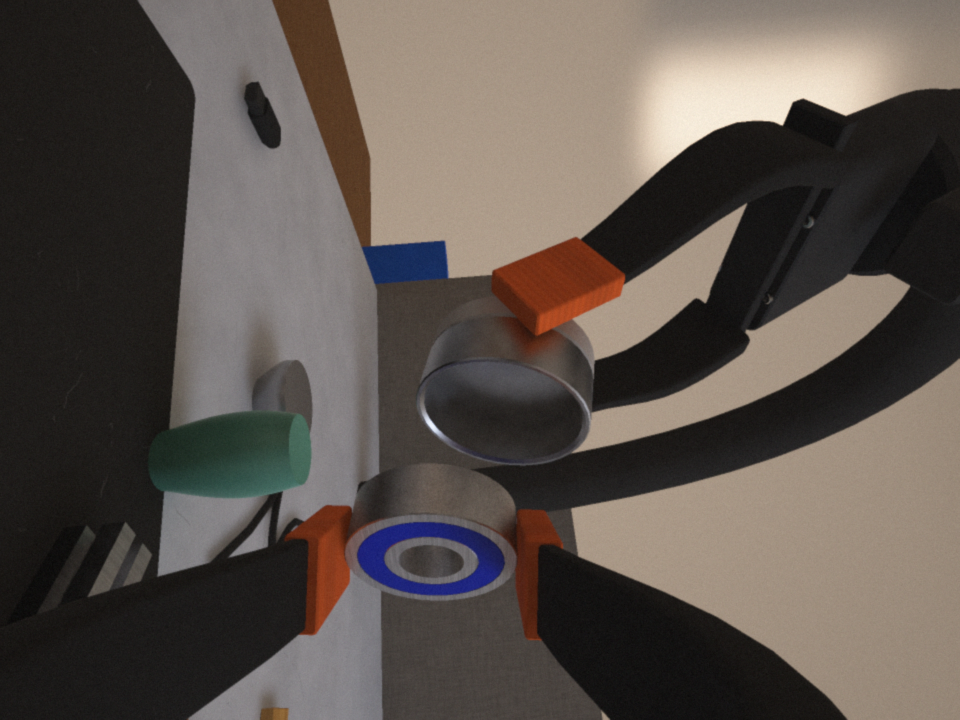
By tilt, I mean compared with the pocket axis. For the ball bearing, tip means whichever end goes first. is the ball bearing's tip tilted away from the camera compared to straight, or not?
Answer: yes
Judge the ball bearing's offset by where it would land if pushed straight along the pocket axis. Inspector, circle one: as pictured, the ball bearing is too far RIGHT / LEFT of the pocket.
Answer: Left
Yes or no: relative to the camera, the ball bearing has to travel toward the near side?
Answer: Yes
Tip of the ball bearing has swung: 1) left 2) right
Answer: 1
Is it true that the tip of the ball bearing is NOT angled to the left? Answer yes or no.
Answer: no
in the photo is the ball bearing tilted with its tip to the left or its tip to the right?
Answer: left
